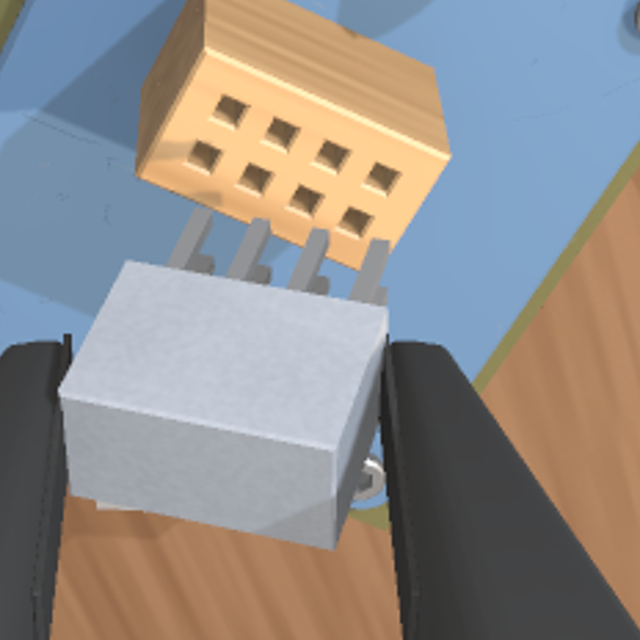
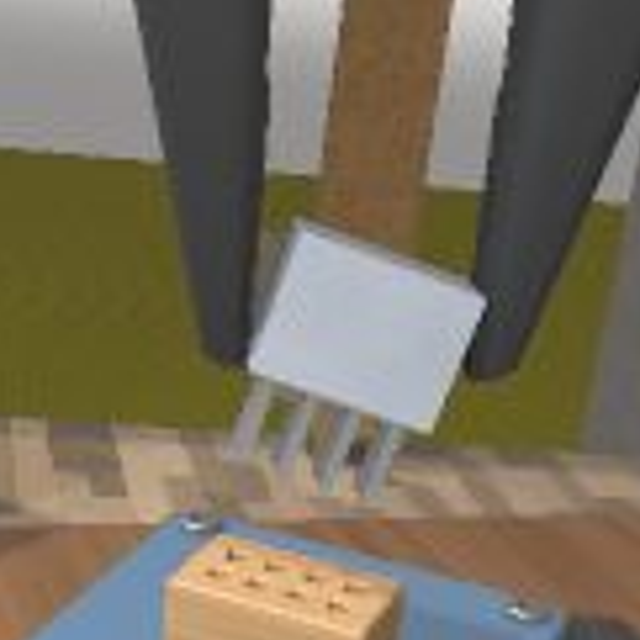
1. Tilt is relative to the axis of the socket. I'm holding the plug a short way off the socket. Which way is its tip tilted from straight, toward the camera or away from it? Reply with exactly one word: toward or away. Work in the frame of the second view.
toward

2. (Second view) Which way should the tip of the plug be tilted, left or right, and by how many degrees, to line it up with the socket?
Right, 15.9 degrees

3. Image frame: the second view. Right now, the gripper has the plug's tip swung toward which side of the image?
Left

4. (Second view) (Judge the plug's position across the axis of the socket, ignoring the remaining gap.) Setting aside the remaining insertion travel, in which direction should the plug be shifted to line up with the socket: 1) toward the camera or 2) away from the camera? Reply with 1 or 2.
1
